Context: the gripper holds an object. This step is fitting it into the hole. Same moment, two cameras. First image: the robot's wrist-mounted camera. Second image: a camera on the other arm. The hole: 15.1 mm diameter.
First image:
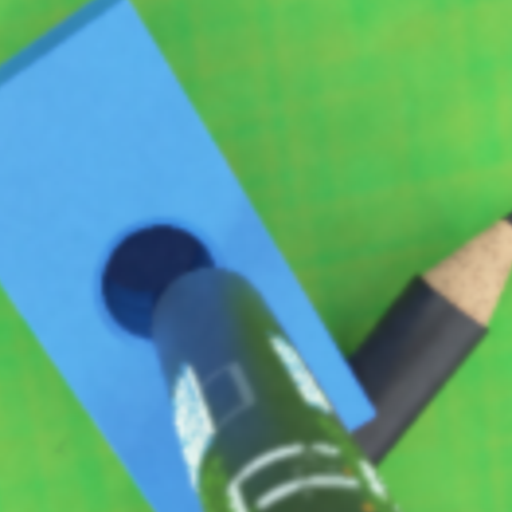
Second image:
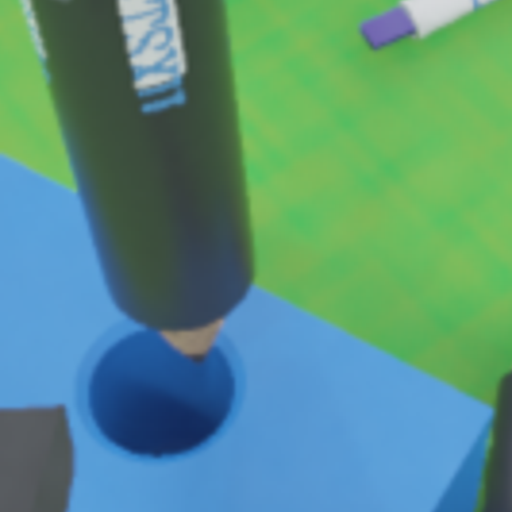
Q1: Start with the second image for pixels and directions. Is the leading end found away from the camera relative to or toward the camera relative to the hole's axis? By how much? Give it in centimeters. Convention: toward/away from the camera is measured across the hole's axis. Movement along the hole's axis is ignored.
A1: 0.0 cm

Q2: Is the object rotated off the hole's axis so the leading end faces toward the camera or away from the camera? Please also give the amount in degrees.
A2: toward, 1°

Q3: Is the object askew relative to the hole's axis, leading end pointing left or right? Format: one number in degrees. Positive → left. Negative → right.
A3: 0
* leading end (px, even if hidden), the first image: (196, 295)
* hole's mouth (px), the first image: (160, 285)
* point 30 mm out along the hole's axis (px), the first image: (180, 347)
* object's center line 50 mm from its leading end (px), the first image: (246, 405)
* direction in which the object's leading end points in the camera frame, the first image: [0.01, -0.38, 0.92]
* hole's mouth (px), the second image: (160, 384)
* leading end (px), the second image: (198, 357)
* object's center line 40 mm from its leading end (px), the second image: (147, 105)
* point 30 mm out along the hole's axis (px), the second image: (119, 223)
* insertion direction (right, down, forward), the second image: [0.02, 0.47, 0.88]
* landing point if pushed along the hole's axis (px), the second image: (201, 372)
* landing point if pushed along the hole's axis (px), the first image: (194, 289)

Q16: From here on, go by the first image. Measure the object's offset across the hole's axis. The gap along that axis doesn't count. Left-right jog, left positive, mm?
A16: 4 mm

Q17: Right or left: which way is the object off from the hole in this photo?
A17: It's off to the right.
